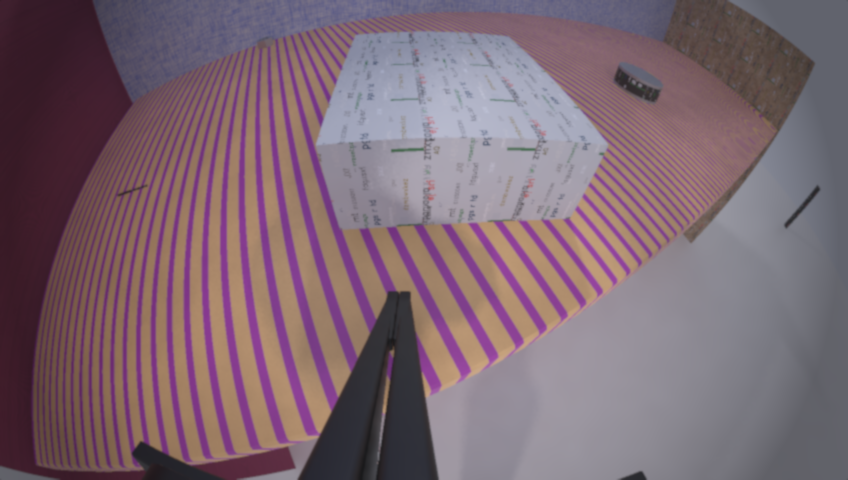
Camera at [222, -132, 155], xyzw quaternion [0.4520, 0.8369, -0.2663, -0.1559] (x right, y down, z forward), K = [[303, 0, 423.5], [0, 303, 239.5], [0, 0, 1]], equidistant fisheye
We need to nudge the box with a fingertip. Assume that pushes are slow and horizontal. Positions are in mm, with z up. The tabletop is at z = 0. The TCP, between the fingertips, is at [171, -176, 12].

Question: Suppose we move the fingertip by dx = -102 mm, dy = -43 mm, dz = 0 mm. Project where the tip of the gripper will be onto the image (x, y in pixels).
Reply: [433, 160]

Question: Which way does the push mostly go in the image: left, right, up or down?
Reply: up

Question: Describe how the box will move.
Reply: It slides along with almost no turn.
